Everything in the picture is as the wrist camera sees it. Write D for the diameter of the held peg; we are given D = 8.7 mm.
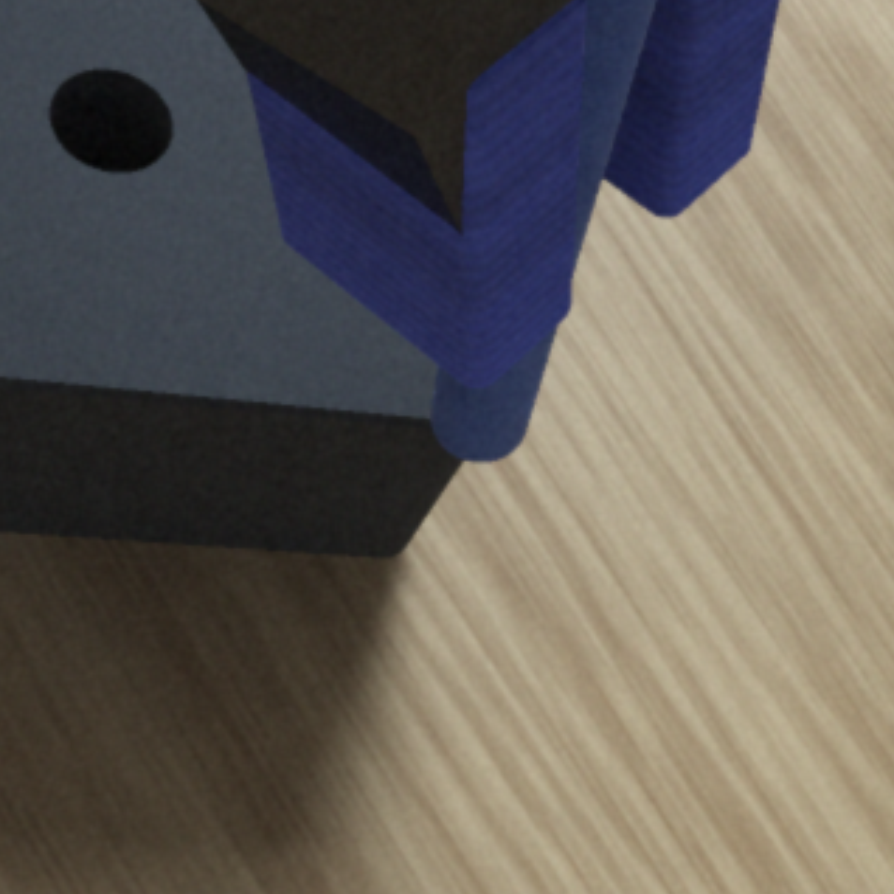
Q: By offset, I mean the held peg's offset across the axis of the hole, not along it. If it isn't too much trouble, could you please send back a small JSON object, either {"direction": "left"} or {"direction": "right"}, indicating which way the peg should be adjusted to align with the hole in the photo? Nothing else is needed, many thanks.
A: {"direction": "left"}
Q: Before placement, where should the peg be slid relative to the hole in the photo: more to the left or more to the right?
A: It should be slid more to the left.
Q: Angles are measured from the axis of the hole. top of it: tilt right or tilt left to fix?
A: right
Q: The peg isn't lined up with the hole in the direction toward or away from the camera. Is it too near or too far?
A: Too near
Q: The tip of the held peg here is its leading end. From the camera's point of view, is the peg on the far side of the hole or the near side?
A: The near side
